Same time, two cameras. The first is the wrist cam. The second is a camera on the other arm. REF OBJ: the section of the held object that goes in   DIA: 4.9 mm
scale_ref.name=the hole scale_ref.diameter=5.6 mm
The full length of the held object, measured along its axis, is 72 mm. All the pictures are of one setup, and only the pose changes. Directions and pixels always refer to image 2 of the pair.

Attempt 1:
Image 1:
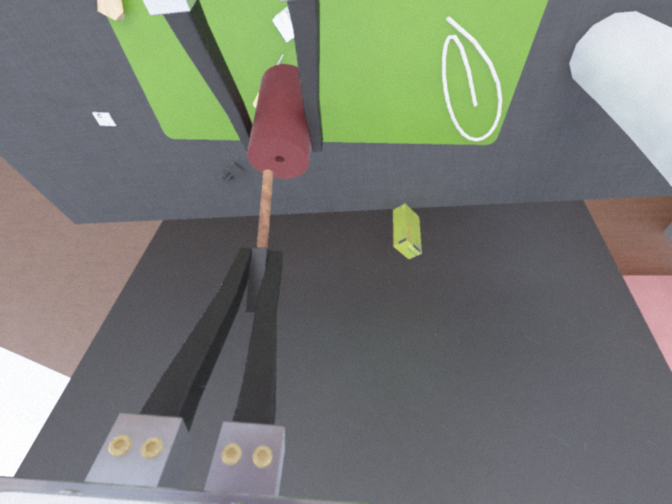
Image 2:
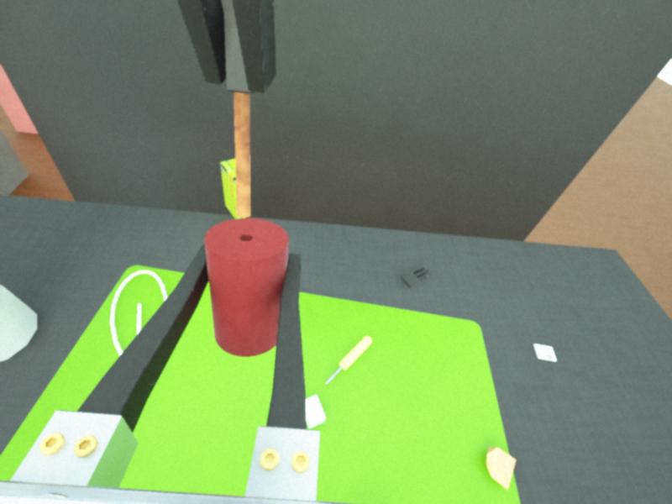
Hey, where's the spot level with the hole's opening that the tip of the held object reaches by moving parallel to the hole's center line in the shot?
(244, 249)
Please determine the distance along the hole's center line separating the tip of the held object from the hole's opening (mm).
15.6 mm

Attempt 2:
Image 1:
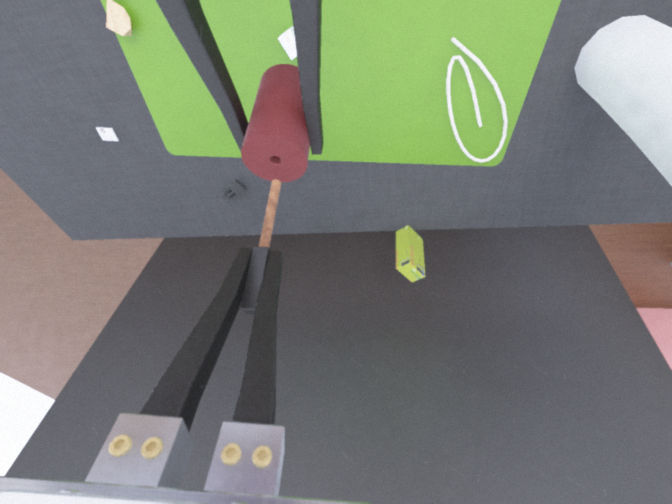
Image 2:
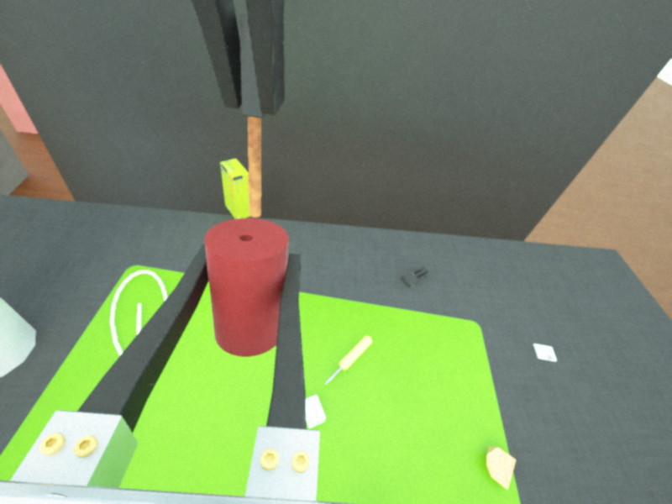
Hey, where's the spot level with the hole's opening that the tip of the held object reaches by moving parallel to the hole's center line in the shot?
(255, 225)
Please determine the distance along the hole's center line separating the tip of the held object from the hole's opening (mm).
5.5 mm

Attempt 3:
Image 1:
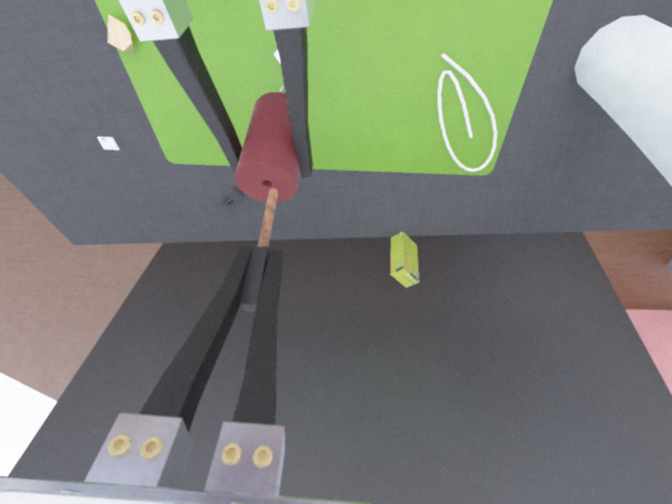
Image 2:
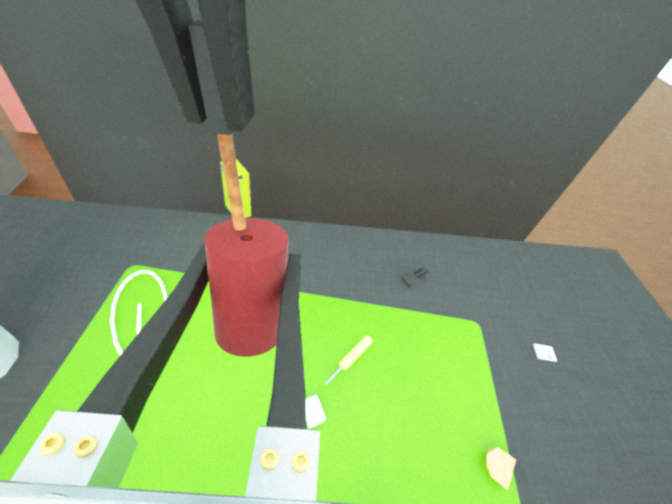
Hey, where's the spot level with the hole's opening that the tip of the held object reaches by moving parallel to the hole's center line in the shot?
(240, 232)
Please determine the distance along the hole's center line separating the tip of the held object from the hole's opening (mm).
2.9 mm

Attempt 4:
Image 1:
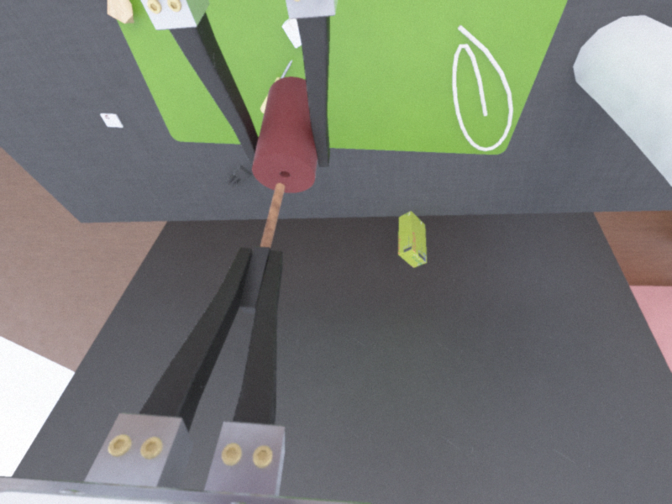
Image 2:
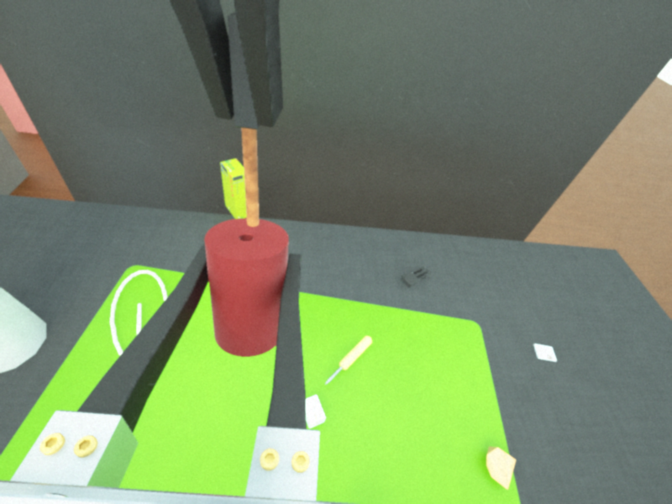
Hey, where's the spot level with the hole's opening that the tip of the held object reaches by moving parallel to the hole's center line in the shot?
(253, 234)
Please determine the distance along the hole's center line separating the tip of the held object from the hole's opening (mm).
5.8 mm

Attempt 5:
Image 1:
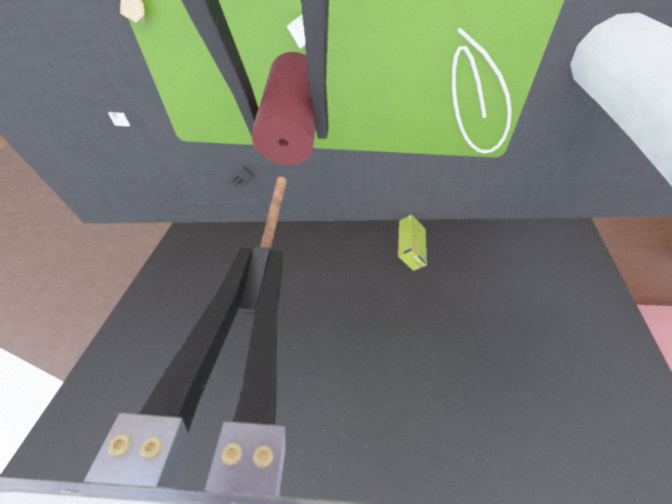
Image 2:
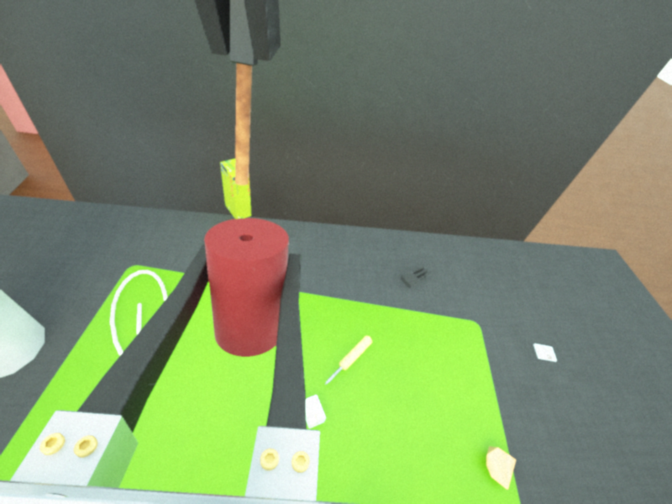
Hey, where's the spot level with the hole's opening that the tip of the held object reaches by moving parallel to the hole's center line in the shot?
(243, 232)
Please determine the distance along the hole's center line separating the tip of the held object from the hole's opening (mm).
22.6 mm
